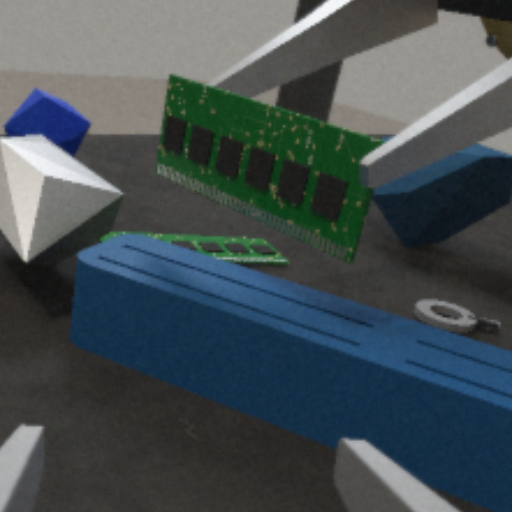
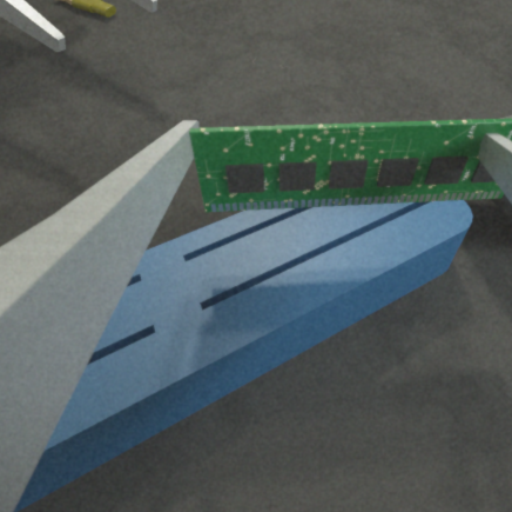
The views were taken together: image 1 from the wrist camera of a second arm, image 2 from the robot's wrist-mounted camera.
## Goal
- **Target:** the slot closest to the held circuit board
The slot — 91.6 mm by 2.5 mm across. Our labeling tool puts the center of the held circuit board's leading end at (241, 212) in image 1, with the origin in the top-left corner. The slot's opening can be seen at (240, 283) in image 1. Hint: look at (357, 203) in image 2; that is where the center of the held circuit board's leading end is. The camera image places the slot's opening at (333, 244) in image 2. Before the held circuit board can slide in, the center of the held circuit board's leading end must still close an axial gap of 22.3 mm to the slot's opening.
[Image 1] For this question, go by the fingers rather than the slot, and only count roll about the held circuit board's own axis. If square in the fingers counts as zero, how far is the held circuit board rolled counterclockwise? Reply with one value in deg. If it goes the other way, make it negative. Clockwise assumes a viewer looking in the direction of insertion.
6
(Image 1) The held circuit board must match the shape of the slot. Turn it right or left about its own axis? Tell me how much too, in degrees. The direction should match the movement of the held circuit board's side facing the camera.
right, 23°
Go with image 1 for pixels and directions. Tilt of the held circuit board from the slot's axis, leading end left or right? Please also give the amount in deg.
0°
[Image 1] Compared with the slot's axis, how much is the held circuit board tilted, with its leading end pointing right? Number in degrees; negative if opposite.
0
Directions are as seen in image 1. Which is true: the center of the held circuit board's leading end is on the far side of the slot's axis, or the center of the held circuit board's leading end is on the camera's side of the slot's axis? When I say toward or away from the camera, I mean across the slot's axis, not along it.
far side
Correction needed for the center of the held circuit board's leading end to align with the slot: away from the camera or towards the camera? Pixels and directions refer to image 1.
towards
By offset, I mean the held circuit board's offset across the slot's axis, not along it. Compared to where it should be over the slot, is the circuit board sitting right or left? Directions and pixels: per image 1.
left
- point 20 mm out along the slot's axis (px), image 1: (253, 225)
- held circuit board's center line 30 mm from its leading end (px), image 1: (262, 116)
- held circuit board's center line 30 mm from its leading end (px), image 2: (370, 134)
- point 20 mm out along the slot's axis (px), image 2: (338, 209)
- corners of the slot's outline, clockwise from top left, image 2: (204, 300), (433, 193), (437, 198), (206, 308)
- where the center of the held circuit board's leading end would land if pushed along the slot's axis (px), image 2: (349, 242)
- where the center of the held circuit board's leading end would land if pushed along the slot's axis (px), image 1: (228, 277)
